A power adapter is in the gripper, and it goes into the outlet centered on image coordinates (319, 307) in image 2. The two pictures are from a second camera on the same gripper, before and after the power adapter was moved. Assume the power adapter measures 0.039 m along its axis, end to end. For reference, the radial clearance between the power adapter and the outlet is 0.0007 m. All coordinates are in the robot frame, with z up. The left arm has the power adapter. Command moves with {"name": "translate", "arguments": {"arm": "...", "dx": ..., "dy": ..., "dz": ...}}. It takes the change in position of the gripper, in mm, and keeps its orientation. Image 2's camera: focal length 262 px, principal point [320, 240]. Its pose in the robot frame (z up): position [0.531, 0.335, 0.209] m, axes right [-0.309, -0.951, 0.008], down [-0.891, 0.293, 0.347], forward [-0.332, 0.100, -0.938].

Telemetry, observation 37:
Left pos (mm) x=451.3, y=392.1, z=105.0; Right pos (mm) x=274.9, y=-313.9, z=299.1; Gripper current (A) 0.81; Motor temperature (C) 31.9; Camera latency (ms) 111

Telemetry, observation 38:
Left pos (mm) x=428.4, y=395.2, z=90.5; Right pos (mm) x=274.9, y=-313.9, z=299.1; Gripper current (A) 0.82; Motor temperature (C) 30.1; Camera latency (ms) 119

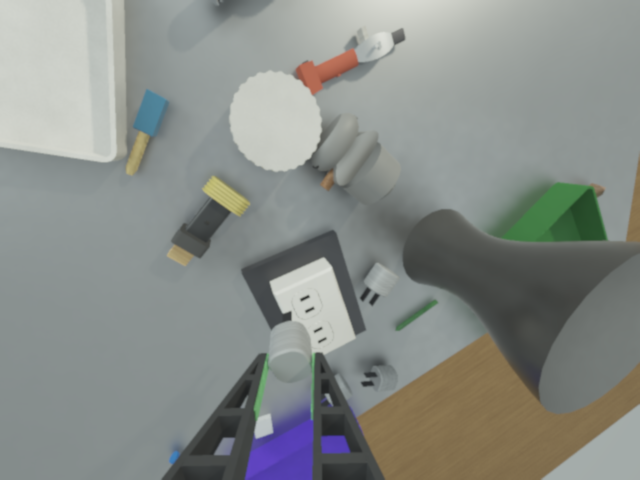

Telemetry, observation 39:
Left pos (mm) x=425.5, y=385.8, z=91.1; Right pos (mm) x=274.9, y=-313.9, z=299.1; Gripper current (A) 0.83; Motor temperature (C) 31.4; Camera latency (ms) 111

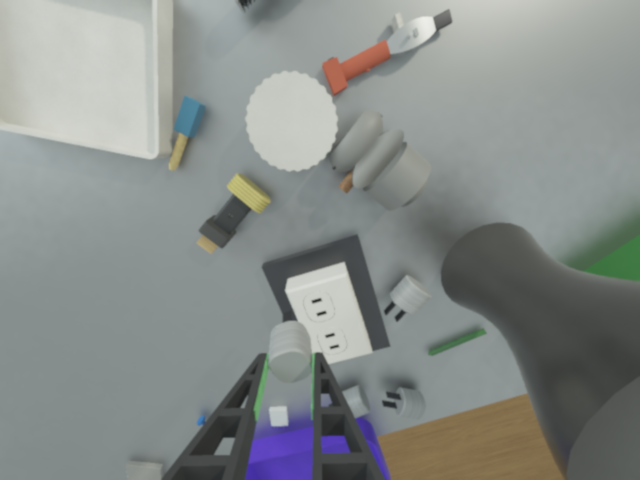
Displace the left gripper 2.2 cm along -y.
{"name": "translate", "arguments": {"arm": "left", "dx": 0.0, "dy": -22.0, "dz": 0.0}}

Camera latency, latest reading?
111 ms

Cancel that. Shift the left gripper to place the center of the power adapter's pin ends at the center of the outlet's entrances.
{"name": "translate", "arguments": {"arm": "left", "dx": -16.2, "dy": -15.2, "dz": -29.2}}
